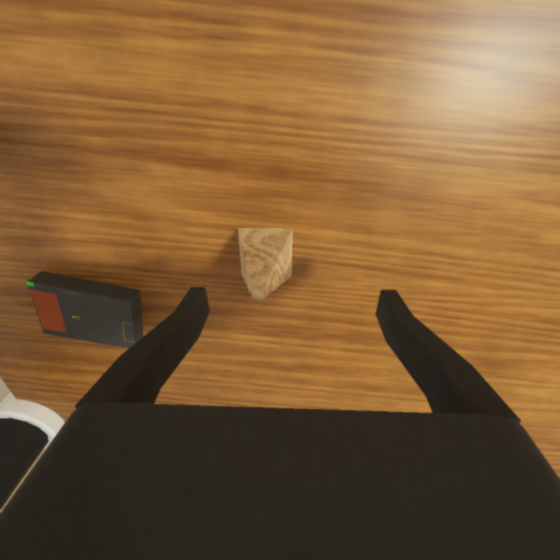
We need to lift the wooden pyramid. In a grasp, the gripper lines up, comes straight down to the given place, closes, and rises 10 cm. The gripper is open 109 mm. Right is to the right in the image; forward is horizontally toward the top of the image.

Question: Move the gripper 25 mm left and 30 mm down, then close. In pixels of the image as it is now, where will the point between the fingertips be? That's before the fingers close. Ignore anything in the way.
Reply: [258, 276]

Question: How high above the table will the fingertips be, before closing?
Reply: 41 mm

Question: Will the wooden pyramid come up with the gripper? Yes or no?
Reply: Yes

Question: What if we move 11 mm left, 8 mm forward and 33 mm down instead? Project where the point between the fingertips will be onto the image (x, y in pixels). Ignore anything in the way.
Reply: [276, 264]

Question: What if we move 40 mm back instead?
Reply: [290, 346]

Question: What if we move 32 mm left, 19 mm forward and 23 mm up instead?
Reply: [233, 296]

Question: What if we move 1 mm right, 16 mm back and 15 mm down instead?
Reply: [292, 306]
